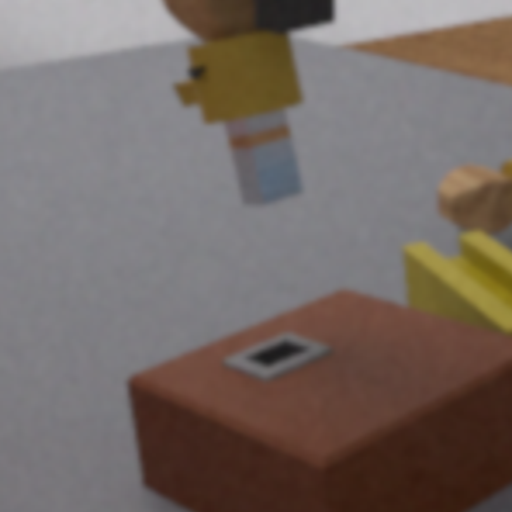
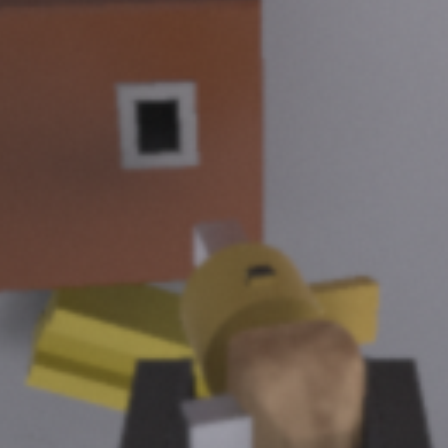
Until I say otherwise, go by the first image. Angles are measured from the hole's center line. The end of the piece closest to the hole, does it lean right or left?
It leans right.
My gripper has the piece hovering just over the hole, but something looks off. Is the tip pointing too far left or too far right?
Too far right.
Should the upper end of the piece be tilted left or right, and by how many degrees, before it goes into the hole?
Right, 5.5 degrees
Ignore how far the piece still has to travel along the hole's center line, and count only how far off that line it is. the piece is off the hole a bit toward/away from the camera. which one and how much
away, 13 mm
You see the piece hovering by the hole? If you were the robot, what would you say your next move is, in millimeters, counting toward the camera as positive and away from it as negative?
+13 mm
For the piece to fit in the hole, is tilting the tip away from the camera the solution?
Yes
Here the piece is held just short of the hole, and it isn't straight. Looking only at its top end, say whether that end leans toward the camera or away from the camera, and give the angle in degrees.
Away from the camera, 7.8°
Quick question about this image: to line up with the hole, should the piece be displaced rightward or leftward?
It should be displaced leftward.
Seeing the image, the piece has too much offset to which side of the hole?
The right
